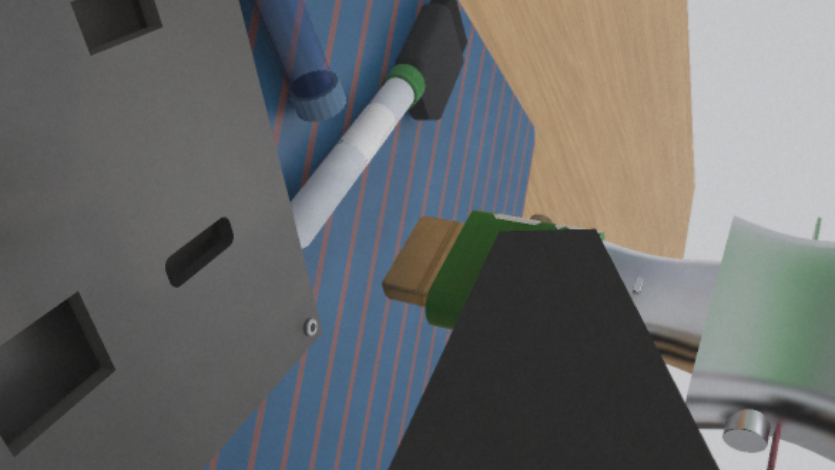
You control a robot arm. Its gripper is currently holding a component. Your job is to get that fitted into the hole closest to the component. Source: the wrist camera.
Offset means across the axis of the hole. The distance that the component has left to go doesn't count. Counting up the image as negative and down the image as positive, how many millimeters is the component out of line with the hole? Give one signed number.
-3.7 mm
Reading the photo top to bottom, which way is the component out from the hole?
Toward the top
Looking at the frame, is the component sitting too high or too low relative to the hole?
Too high
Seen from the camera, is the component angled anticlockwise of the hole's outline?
Yes
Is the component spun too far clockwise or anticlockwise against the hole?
anticlockwise
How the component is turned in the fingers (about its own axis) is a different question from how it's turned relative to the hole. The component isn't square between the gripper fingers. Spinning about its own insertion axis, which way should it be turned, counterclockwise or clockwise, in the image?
clockwise
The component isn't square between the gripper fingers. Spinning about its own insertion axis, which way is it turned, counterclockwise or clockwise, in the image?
counterclockwise
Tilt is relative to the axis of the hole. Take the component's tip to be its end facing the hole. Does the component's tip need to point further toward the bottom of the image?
Yes
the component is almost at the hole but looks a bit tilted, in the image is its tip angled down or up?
its tip is angled up.
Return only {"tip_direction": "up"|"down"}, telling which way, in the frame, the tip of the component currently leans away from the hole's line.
{"tip_direction": "up"}
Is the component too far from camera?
No
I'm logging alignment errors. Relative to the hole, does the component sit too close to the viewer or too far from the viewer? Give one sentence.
It sits too close to the viewer.
